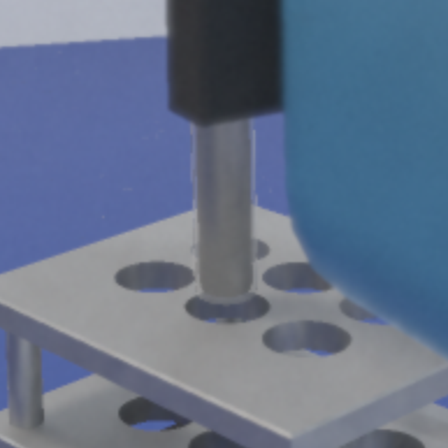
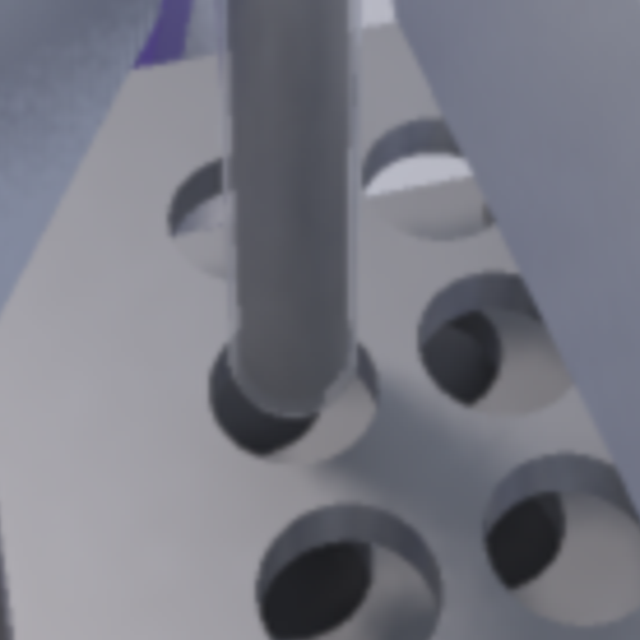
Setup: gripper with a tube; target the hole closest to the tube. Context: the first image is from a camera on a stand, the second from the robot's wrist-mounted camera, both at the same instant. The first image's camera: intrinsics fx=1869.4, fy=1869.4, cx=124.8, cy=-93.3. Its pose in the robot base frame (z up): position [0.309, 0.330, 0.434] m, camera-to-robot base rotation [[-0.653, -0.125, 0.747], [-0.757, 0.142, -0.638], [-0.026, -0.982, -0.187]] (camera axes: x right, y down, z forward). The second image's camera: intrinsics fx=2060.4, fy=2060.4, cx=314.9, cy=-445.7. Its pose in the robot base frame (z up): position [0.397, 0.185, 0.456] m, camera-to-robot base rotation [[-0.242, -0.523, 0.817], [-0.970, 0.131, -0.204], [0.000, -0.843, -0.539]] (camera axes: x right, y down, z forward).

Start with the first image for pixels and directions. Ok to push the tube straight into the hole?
Yes. It's lined up and straight, so slide it straight in.
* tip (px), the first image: (226, 293)
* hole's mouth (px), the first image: (227, 306)
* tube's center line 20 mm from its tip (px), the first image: (223, 152)
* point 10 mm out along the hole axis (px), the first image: (226, 236)
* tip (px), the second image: (293, 366)
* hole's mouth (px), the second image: (293, 386)
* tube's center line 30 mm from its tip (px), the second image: (289, 48)
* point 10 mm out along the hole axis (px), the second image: (292, 290)
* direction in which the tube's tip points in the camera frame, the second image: [0.00, 0.84, 0.54]
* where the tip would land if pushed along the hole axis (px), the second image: (293, 382)
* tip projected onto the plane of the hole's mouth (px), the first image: (226, 305)
